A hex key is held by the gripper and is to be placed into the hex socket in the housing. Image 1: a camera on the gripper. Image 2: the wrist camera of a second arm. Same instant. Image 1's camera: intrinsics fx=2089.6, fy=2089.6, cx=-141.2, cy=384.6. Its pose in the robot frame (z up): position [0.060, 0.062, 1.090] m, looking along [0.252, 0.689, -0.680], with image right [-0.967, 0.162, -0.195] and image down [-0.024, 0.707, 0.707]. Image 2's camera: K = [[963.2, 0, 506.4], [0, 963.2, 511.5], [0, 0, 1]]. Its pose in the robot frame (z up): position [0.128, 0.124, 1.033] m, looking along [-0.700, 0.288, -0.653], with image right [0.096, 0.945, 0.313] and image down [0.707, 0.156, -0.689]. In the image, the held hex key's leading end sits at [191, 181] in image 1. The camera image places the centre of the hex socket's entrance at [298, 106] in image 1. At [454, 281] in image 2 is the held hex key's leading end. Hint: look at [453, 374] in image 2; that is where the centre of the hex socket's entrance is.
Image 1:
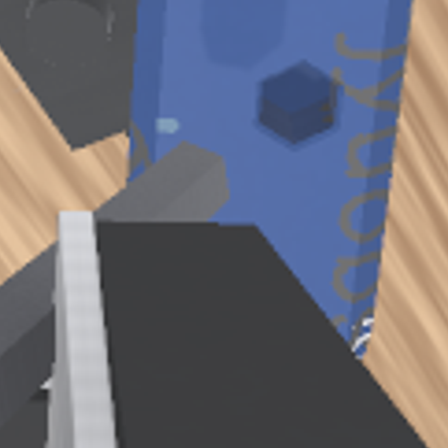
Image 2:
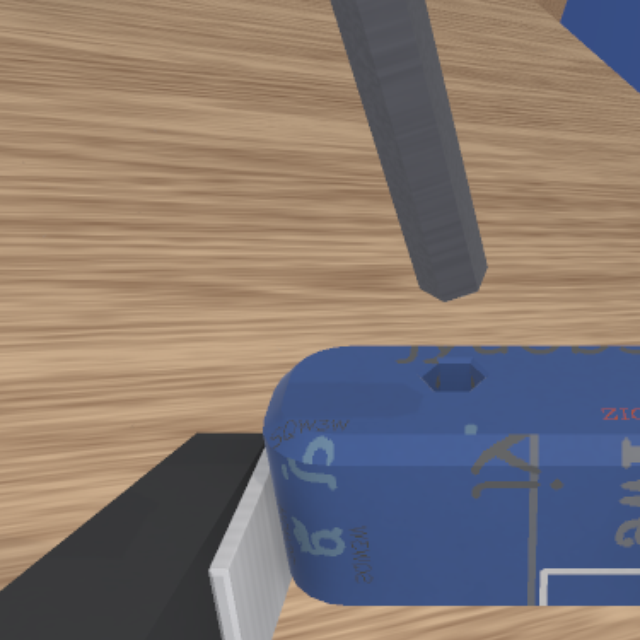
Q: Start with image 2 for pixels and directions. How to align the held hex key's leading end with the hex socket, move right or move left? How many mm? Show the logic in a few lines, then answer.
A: Tip at [454, 281], hex socket at [453, 374]
Gap along the axis ≈ 11.1 mm
Pushed straight in, it lands at [459, 418]
Its miss has a component of 4.8 px right
Scale that way ≈ 13.06 px/mm
Offset = 4.8 / 13.06 = 0.4 mm
=> Left, 0.4 mm
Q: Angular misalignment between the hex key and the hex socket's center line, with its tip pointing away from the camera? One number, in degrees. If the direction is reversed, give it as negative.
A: 12
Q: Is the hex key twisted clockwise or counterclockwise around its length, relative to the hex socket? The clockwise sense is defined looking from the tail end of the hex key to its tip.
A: Counterclockwise
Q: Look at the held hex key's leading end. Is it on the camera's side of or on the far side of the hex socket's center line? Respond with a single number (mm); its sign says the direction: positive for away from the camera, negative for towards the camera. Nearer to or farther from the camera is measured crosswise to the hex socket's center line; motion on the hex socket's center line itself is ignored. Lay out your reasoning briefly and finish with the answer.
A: Image 2: tip at [454, 281], hex socket at [453, 374]
Image 1: tip at [191, 181], hex socket at [298, 106]
Let g be the gap along the axis, d the offset away from image 2's camera, and s the offset to the right in image 2
s ≈ 0.4 mm
In image 2 it looks 6.1 mm out along the axis: 0.85 g + 0.52 d = 6.1
In image 1 it looks -6.3 mm across the axis (right is positive): 0.99 d - 0.16 s = -6.3
Solving: g = 11.0 mm, d = -6.3 mm
=> -6.3
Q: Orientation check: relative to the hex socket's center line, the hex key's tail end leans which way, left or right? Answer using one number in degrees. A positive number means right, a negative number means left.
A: -11
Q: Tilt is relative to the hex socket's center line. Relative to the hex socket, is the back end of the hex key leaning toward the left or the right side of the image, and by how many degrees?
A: Toward the left side, 11 degrees
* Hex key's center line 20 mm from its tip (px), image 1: [101, 261]
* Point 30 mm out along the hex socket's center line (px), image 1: [328, 323]
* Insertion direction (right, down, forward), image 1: [0.14, -0.46, 0.88]
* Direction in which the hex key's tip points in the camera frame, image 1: [0.35, -0.27, 0.90]
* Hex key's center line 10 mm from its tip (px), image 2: [418, 147]
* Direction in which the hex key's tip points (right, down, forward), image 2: [0.17, 0.60, 0.78]
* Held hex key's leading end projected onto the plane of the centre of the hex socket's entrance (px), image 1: [191, 113]
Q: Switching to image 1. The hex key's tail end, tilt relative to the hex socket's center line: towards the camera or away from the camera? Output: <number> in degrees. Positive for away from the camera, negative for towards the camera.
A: -12
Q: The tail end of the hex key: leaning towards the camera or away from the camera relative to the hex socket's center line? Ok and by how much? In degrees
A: Towards, 12°
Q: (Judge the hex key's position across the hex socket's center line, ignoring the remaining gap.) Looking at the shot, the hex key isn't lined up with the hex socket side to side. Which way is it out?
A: Left
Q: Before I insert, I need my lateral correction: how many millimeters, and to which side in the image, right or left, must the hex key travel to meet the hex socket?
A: 6.3 mm, right
